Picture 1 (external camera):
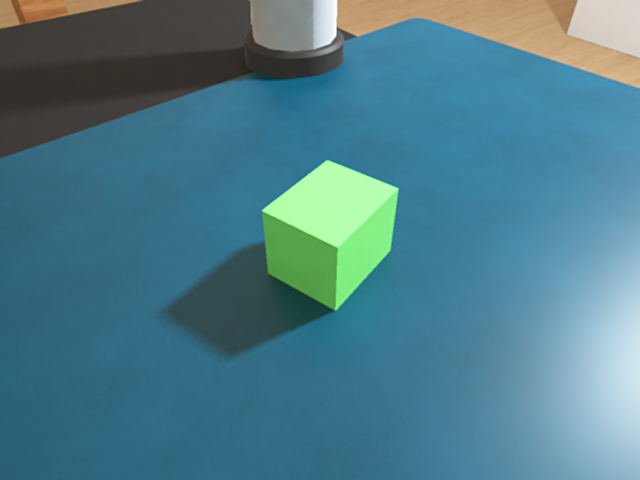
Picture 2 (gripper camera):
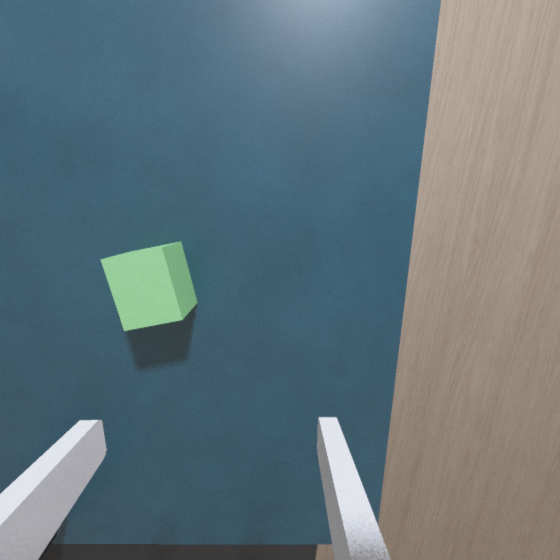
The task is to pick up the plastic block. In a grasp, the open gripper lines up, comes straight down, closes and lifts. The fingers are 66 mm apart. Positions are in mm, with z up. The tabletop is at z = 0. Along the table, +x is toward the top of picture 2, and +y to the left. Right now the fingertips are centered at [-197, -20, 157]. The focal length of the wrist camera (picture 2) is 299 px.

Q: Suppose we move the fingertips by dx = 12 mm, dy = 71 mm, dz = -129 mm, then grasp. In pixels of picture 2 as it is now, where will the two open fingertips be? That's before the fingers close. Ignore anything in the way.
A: [103, 291] and [196, 291]

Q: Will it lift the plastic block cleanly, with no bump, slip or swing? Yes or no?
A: Yes

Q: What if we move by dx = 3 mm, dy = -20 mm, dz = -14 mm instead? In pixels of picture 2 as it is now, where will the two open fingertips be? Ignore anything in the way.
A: [182, 397] and [367, 395]

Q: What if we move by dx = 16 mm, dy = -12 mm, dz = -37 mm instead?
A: [178, 337] and [335, 335]

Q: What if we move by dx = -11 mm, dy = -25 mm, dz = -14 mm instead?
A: [198, 432] and [378, 429]

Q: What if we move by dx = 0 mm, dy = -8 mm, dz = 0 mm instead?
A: [129, 435] and [342, 432]
